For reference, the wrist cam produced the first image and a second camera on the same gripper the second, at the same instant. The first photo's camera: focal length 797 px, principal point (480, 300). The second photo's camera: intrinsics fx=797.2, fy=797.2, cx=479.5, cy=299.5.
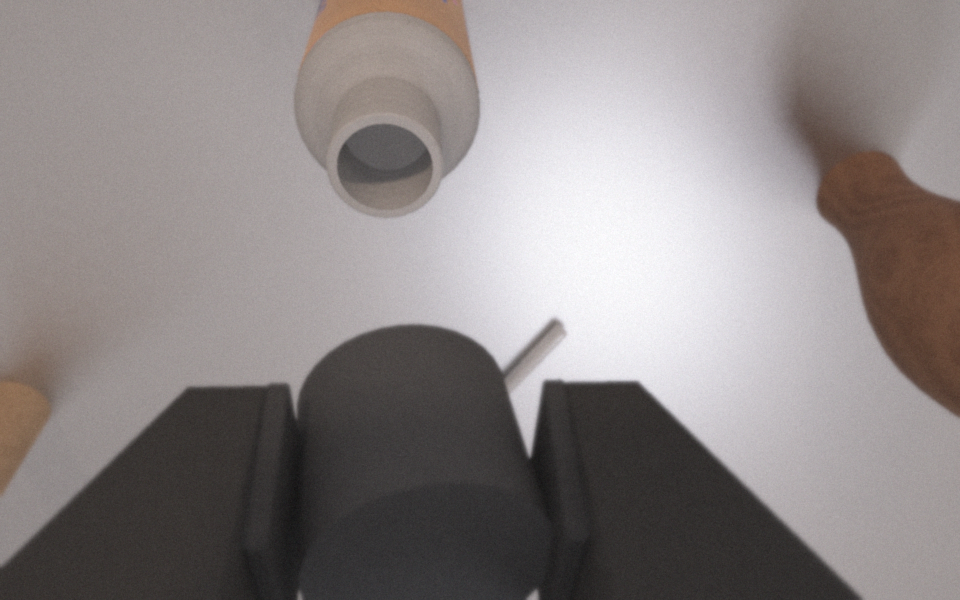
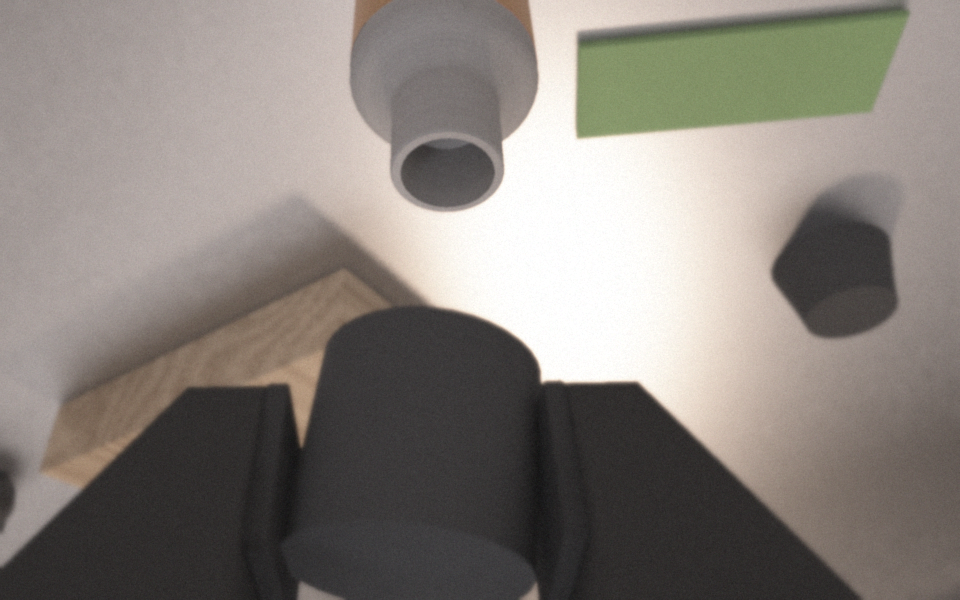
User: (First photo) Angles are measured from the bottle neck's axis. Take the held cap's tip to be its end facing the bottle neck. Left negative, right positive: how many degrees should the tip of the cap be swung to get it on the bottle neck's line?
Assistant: 7°

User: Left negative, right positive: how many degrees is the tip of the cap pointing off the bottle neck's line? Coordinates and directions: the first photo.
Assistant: -7°

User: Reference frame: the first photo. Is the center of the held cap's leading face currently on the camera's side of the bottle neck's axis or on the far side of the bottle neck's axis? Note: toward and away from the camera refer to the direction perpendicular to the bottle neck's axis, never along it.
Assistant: Far side

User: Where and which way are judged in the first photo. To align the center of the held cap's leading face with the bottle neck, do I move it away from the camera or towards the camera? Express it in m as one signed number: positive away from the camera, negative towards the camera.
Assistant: -0.0081
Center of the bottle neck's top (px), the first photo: (385, 168)
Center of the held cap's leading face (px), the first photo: (403, 404)
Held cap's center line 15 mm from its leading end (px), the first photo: (423, 526)
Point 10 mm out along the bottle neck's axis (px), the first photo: (383, 206)
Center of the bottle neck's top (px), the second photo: (447, 174)
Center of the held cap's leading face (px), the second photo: (433, 369)
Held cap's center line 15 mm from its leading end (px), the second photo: (413, 520)
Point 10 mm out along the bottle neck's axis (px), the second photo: (449, 231)
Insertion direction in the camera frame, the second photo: [-0.05, -0.80, 0.60]
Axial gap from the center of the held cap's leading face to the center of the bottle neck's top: 0.0353 m
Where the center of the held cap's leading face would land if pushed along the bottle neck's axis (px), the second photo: (430, 124)
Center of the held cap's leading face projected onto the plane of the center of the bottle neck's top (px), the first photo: (404, 223)
